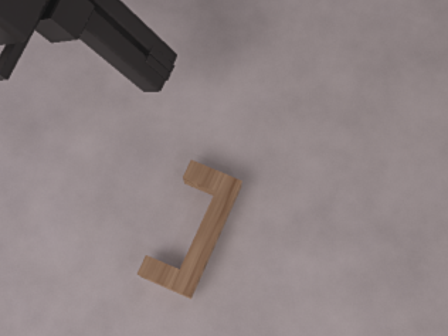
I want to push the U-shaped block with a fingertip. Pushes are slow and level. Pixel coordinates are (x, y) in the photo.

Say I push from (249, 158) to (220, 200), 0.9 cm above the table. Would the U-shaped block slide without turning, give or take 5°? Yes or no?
Yes
